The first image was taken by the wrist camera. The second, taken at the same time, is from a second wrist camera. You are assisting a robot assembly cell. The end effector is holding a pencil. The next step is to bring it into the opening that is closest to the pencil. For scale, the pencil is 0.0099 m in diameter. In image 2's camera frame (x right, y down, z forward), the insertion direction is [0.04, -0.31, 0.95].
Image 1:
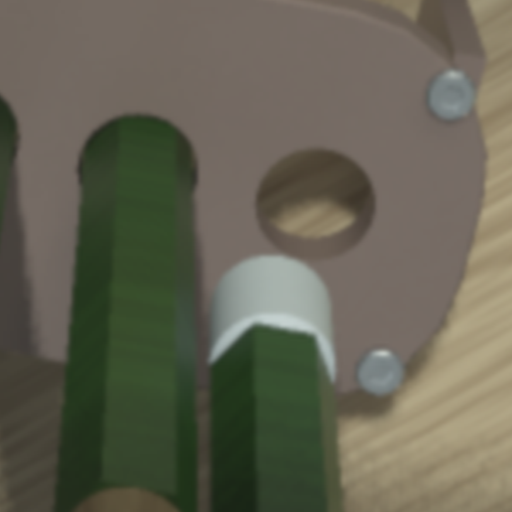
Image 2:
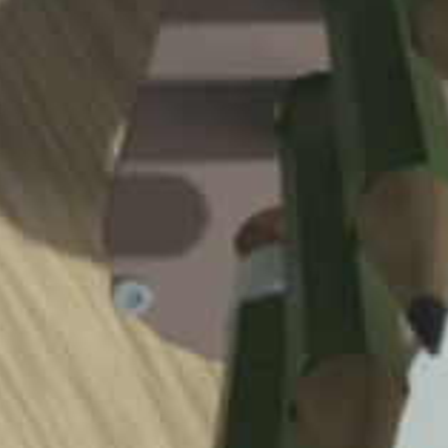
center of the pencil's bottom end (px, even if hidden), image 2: (280, 287)
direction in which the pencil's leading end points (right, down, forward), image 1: [0.00, -0.40, 0.92]
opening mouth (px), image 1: (315, 205)
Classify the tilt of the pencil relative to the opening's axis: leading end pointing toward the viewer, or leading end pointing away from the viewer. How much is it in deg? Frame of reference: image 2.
away, 1 deg
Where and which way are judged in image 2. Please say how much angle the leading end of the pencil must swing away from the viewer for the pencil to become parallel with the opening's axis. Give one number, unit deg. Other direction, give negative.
-1
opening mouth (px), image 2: (281, 252)
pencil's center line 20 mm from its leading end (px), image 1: (274, 420)
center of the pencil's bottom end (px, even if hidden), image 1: (270, 305)
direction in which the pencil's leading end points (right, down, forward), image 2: [0.08, -0.29, 0.95]
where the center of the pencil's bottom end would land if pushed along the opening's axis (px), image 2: (278, 212)
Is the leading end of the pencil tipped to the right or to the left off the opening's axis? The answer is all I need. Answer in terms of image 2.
right
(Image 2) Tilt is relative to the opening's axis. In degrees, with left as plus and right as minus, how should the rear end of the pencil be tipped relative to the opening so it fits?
-2°
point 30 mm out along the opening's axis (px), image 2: (285, 369)
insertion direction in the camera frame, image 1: [-0.02, -0.36, 0.93]
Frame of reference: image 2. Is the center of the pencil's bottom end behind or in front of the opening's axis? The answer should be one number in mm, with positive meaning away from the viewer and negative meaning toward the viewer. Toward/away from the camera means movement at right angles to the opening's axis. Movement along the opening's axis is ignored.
-4.7
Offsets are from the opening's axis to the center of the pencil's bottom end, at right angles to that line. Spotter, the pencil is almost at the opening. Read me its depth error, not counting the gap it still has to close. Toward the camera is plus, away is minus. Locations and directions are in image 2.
+4.7 mm
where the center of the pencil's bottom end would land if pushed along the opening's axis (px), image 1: (262, 212)
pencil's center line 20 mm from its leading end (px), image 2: (273, 368)
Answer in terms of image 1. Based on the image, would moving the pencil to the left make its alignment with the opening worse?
Yes
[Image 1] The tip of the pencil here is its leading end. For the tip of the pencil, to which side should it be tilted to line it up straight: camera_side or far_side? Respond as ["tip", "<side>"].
["tip", "far_side"]
